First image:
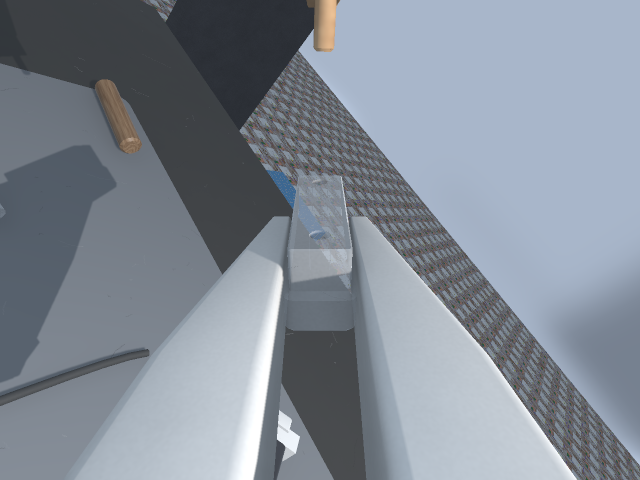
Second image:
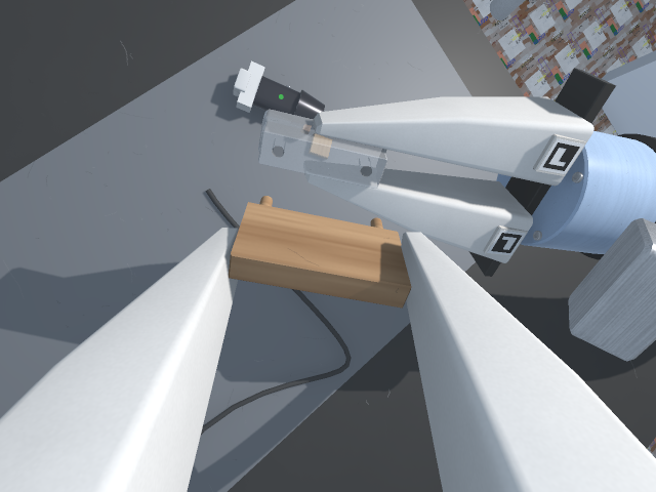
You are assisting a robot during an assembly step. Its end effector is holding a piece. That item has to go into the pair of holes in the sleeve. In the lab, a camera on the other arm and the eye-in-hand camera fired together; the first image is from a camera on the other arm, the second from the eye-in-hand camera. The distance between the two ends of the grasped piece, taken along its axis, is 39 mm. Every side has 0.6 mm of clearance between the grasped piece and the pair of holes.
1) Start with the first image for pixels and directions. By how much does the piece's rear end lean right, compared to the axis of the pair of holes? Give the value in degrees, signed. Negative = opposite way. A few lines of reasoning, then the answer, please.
Leading end at [321, 50]
10 mm back along its center line: [323, 2]
If it were straight, that would be at [321, 2]
The difference has a component of 1.9 px right
At about 4.3 px/mm, that's 1.9 / 4.3 = 0.4 mm
Its rear end leans asin(0.4 / 10) = 2° that way, so its leading end points left
Answer: 2
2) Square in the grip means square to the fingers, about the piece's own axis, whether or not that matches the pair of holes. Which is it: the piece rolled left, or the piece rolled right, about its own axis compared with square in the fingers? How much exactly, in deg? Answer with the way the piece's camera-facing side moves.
Left, 11°
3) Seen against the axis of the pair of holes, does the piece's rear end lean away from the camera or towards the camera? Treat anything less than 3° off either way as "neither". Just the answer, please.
neither
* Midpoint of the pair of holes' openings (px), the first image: [320, 204]
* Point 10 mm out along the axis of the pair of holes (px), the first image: [320, 171]
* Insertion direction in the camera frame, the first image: [0.00, 0.89, 0.46]
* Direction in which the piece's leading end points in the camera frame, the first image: [-0.04, 0.89, 0.44]
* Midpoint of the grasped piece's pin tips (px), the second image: [322, 211]
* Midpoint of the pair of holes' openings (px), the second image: [322, 161]
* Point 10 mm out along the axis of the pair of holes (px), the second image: [322, 172]
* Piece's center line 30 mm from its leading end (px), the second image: [321, 262]
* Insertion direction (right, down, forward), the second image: [-0.01, -0.60, 0.80]
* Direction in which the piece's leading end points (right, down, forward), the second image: [0.00, -0.56, 0.83]
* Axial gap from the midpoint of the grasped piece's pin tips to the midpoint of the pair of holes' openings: 40.5 mm
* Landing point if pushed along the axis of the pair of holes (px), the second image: [322, 160]
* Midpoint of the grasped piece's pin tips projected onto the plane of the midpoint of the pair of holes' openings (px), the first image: [321, 204]
